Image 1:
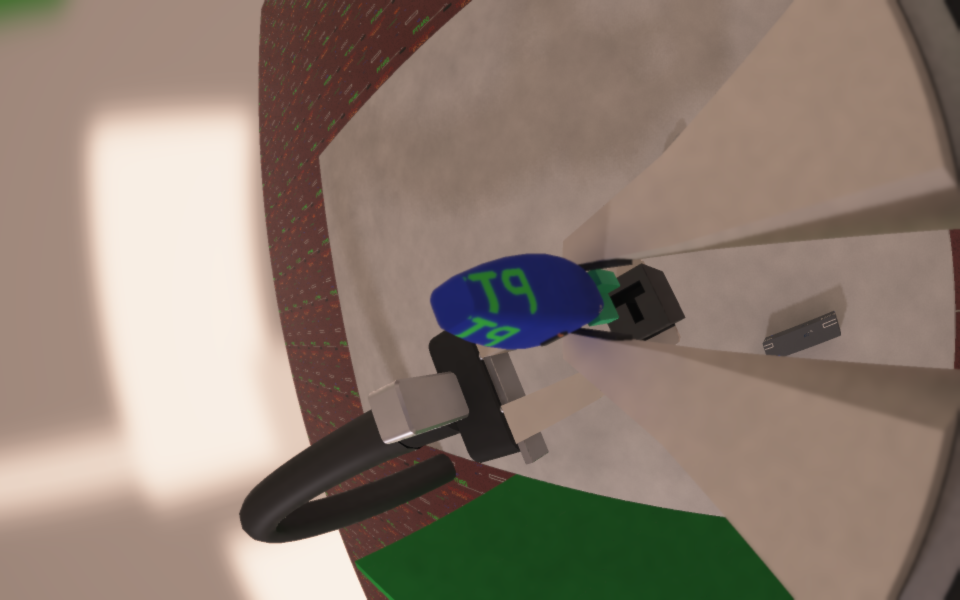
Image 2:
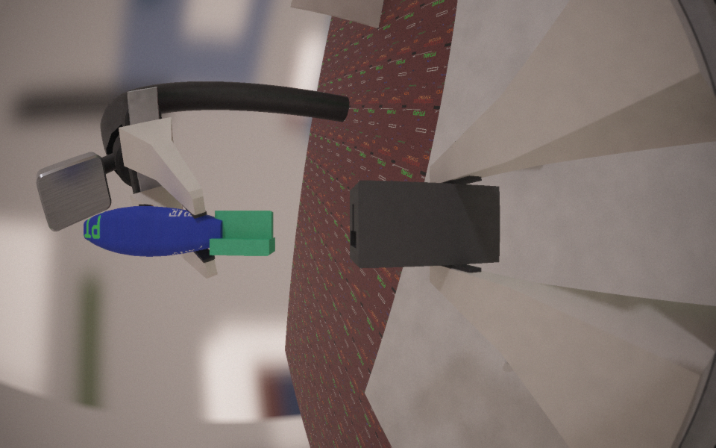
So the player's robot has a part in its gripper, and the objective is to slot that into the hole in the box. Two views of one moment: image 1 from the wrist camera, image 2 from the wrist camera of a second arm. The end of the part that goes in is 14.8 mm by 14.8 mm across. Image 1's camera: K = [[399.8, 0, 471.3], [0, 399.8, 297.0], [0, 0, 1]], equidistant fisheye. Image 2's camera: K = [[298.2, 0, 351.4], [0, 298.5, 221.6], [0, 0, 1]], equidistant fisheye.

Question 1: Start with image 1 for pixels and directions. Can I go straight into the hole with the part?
Not yet. Shift the part 2 mm to the right and 2 mm toward the bottom of the picture. Then guide it straight in.
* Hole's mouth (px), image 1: [632, 304]
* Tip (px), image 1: [605, 301]
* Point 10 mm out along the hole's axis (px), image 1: [625, 305]
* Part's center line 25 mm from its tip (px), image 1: [578, 301]
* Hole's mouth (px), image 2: [353, 225]
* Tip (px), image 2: [272, 232]
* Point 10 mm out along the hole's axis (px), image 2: [324, 225]
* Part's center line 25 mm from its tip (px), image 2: [204, 231]
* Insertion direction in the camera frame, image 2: [0.99, 0.00, 0.12]
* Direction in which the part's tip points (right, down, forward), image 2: [0.99, 0.00, 0.12]
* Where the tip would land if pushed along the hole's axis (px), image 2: [353, 232]
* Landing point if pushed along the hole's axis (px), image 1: [626, 300]
